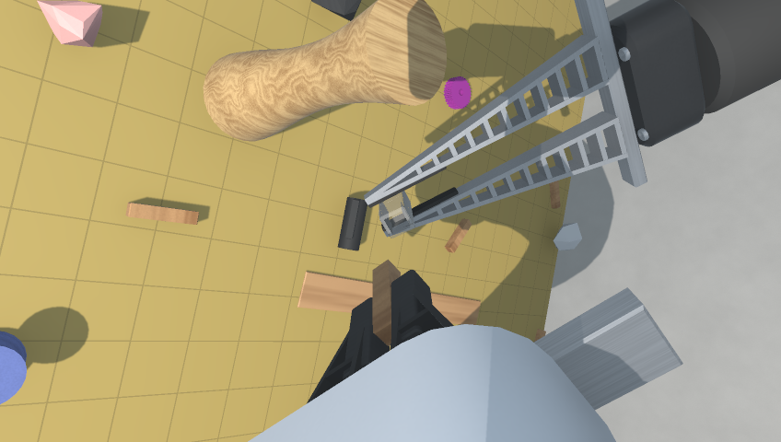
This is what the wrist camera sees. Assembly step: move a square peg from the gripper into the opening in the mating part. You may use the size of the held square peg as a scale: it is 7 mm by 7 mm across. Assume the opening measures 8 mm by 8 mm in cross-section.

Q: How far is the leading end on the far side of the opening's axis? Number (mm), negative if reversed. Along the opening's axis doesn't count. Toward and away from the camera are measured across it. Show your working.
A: Leading end at (386, 270), opening at (397, 223)
Gap along the axis ≈ 24.7 mm
Pushed straight in, it lands at (384, 235)
Its miss has a component of 11.1 px away from the camera
Scale that way ≈ 2.19 px/mm
Offset = 11.1 / 2.19 = 5.1 mm
Final answer: +5.1

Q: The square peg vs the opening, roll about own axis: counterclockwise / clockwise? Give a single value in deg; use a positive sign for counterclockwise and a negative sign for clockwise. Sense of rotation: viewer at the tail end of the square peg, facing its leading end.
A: +12
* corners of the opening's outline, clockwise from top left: (383, 219), (401, 211), (410, 227), (392, 235)
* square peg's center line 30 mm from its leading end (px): (389, 327)
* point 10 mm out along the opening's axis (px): (398, 235)
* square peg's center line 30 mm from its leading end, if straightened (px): (389, 328)
